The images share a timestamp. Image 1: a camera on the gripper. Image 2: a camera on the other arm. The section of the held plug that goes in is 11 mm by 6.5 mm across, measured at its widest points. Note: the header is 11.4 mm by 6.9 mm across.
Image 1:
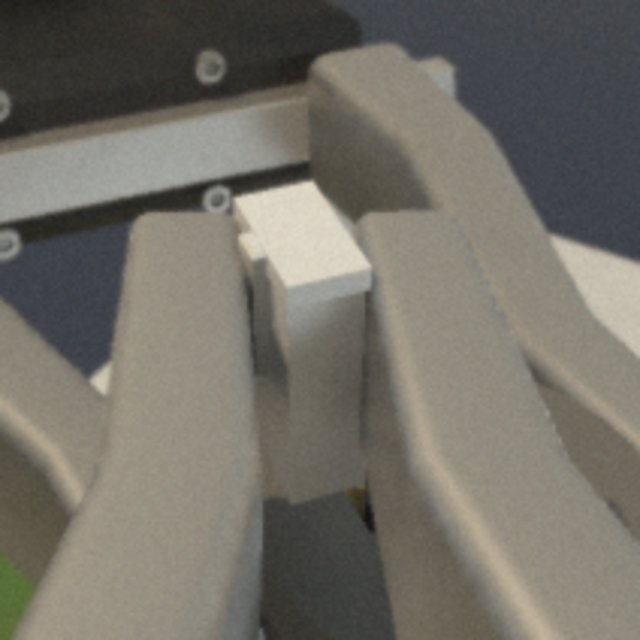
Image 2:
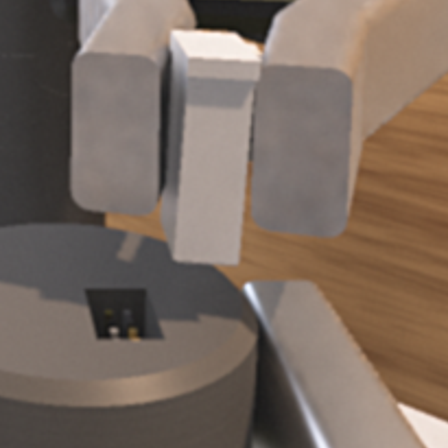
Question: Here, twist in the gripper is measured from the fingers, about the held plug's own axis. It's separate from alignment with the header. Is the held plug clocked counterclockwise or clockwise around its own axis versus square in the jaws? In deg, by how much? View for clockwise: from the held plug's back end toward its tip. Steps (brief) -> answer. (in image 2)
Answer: Across its tip, its midline runs from x=166, y=241 to x=228, y=245
Square in the fingers, that would run from x=166, y=238 to x=228, y=249
So it's rolled about 16° counterclockwise
So: 16° counterclockwise

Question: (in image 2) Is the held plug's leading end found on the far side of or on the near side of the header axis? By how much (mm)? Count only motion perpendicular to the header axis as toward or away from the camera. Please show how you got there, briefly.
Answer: Image 2: tip at x=197, y=243, header at x=122, y=312
Image 1: tip at x=304, y=450, header at x=375, y=476
Let g be the gap along the axis, d the offset away from image 2's camera, and s the offset to the right in image 2
s ≈ 7.5 mm
In image 2 it looks 7.5 mm out along the axis: 0.89 g + 0.45 d - 0.02 s = 7.5
In image 1 it looks 1.4 mm out along the axis: 0.75 g - 0.63 d - 0.2 s = 1.4
Solving: g = 6.8 mm, d = 3.5 mm
So: 3.5 mm to the far side

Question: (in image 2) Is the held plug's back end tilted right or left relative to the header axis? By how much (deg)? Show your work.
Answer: Tip at x=197, y=243
20 mm back along its center line: x=212, y=60
If it were straight, that would be at x=203, y=60
The difference has a component of 8.5 px right
At about 9.91 px/mm, that's 8.5 / 9.91 = 0.9 mm
Its back end leans asin(0.9 / 20) = 3° that way, so its tip points left
So: 3° right
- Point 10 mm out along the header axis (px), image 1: x=379, y=381
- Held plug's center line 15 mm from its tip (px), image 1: x=301, y=301
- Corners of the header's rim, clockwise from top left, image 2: x=83, y=288, x=146, y=288, x=165, y=339, x=96, y=339
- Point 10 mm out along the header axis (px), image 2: x=124, y=222
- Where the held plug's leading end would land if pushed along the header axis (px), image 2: x=194, y=303
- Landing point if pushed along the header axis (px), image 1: x=302, y=516

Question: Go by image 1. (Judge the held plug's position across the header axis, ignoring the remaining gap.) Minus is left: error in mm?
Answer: -6.3 mm

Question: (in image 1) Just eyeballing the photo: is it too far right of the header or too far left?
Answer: It's too far left.
